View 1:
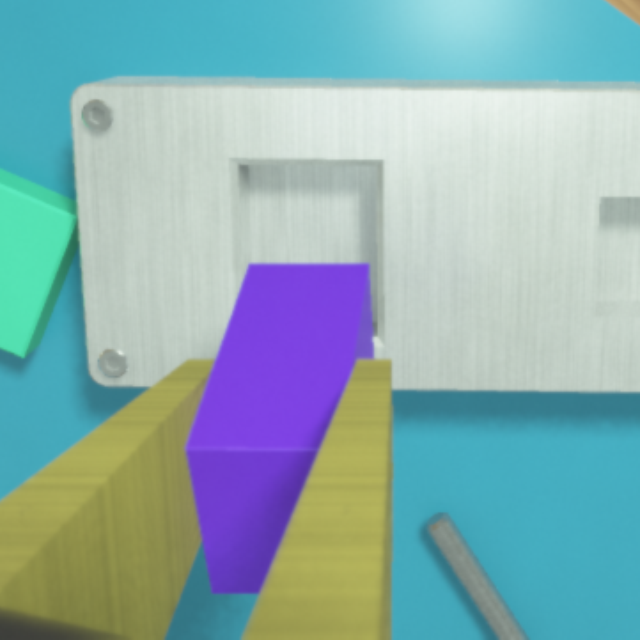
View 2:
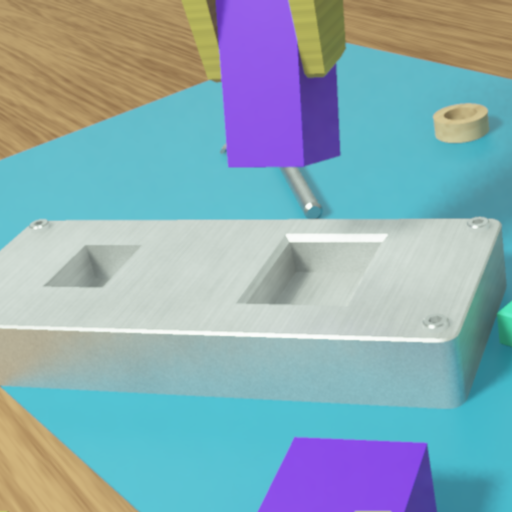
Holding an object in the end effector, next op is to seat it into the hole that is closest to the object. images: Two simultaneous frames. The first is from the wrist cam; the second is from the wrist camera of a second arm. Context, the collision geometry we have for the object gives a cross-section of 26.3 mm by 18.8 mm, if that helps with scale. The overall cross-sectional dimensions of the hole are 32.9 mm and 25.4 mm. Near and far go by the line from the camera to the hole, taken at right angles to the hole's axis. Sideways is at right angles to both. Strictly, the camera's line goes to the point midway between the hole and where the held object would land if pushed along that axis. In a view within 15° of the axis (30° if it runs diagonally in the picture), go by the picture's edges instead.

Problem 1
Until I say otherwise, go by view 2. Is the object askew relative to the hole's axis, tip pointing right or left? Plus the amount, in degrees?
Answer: Left, 7.8°

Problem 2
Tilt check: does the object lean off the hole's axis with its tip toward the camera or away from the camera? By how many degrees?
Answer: Toward, 16.6°

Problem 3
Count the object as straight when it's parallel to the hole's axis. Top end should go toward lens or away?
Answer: toward

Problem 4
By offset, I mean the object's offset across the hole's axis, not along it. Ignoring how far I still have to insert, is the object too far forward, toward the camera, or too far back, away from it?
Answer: It's too far back.

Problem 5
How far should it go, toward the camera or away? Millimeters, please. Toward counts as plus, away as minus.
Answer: +8 mm

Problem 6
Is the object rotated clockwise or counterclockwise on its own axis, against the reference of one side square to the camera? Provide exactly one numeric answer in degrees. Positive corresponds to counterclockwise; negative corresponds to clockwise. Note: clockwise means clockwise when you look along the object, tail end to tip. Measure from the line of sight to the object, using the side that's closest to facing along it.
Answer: -21.6

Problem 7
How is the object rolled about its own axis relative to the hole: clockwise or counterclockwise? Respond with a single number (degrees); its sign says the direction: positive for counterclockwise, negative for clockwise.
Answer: 0.7

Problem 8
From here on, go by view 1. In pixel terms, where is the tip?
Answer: (315, 330)

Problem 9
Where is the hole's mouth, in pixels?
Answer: (308, 254)

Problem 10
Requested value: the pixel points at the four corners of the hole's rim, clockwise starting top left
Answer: (236, 165), (376, 167), (377, 339), (242, 337)

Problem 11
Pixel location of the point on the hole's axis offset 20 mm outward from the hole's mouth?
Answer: (290, 283)

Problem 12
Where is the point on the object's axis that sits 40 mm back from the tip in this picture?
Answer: (273, 516)

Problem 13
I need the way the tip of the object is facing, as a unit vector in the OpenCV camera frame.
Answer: [0.01, -0.51, 0.86]

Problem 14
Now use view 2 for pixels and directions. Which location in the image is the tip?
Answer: (286, 161)

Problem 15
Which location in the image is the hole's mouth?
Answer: (314, 267)

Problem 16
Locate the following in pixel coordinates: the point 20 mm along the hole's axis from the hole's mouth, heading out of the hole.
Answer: (300, 193)

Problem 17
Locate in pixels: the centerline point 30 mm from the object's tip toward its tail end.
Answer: (278, 31)

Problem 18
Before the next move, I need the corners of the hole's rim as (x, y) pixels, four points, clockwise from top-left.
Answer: (288, 236), (381, 236), (343, 302), (242, 300)

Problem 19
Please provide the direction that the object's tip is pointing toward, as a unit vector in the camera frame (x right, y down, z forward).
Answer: [0.04, 0.96, 0.27]

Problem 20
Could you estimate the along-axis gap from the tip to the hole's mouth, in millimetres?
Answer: 25 mm

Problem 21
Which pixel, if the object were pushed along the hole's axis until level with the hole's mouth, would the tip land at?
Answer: (304, 255)

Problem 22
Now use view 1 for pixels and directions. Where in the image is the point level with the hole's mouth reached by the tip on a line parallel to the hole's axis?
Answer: (334, 287)

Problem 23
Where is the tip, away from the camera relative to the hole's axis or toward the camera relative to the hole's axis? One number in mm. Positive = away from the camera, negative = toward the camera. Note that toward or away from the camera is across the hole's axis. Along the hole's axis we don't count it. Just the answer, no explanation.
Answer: 4

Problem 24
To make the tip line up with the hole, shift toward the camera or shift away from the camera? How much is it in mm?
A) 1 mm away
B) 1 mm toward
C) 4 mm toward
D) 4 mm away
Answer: C
